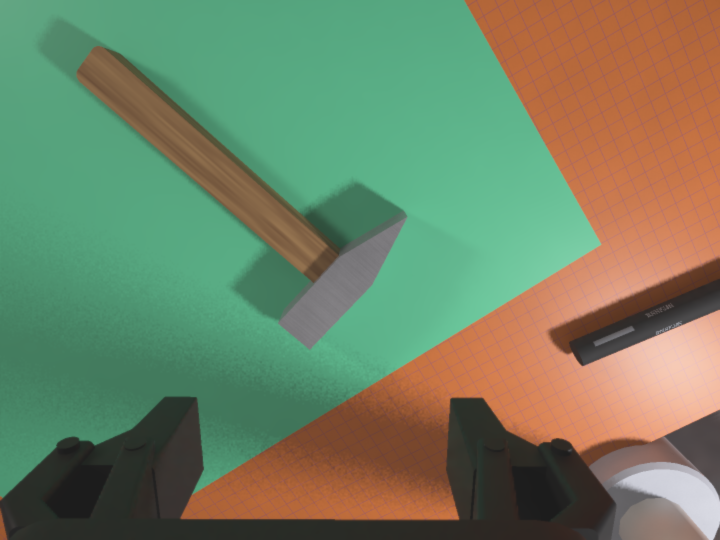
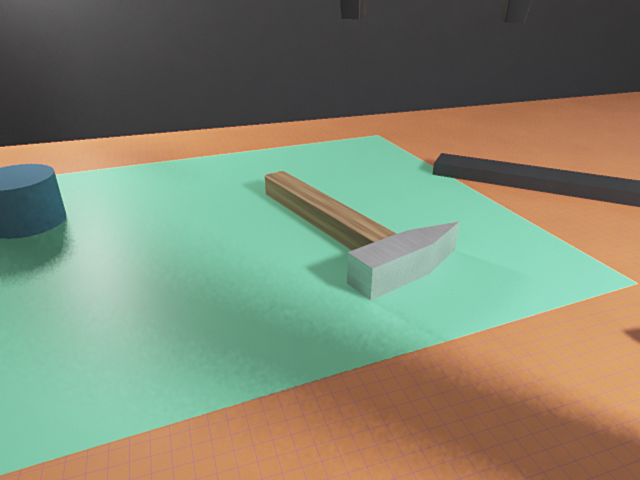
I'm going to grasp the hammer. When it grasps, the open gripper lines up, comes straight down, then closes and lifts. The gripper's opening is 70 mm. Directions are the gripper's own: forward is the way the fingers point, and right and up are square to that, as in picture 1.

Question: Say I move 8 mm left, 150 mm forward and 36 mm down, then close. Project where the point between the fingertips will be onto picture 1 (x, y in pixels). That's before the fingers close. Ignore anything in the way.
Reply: (329, 340)

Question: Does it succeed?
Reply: No

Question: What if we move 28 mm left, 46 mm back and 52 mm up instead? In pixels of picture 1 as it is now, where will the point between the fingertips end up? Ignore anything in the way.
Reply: (129, 318)

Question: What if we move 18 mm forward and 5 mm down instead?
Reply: (328, 417)
